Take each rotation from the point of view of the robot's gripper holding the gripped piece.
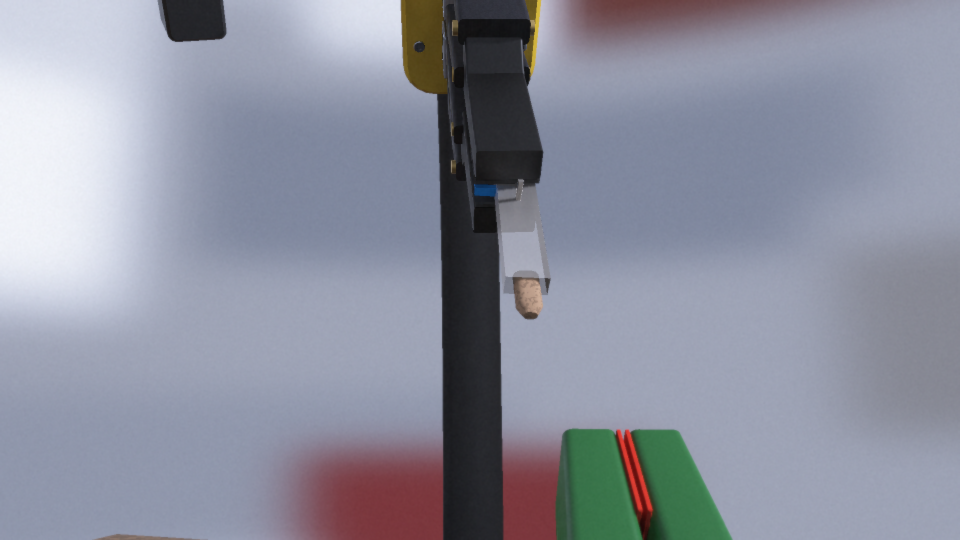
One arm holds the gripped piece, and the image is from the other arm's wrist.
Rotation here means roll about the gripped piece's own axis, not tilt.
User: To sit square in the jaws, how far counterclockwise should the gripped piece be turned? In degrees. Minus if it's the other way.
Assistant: -2.9
